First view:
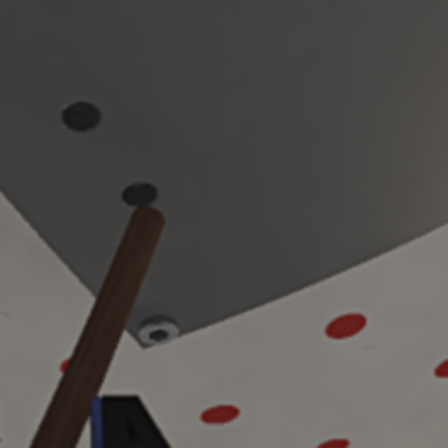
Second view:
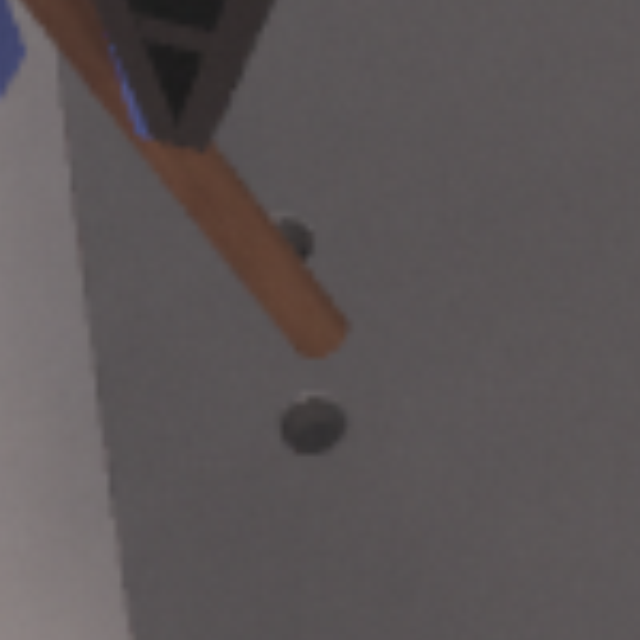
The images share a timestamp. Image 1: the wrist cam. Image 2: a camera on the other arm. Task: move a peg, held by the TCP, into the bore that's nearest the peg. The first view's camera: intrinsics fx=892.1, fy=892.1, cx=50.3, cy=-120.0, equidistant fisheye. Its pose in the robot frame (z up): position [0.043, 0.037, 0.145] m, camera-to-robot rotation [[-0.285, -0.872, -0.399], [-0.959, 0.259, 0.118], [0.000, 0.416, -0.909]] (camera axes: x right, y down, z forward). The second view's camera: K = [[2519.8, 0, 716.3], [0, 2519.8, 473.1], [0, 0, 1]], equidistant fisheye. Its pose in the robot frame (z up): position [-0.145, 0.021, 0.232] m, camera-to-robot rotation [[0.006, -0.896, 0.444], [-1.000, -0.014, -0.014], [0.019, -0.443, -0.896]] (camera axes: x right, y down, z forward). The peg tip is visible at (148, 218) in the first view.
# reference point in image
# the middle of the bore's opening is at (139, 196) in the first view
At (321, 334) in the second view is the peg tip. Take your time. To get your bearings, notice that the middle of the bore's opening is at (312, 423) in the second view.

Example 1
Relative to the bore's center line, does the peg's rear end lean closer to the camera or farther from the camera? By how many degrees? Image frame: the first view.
Closer, 3°
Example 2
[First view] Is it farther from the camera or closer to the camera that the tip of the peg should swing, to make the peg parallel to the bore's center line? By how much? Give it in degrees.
Closer, 3°
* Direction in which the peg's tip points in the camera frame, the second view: [0.31, 0.51, 0.80]
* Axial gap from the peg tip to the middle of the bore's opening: 8.4 mm
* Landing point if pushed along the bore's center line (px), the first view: (143, 177)
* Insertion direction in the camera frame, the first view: [0.00, -0.42, 0.91]
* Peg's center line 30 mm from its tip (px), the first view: (77, 390)
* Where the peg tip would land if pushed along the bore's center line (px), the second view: (333, 384)
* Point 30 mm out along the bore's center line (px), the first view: (157, 361)
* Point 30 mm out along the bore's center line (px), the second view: (261, 229)
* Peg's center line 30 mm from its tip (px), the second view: (141, 101)
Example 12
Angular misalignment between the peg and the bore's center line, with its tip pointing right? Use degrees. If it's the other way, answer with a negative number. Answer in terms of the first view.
20
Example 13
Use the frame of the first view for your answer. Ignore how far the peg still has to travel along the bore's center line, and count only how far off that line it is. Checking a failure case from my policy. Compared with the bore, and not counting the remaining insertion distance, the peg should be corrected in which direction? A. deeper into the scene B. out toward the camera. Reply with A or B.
A
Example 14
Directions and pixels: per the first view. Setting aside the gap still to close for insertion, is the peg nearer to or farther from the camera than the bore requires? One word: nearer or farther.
nearer
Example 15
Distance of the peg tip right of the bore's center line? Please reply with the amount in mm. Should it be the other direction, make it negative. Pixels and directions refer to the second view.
2.4
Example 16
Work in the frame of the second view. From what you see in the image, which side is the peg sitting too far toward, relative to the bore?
The right
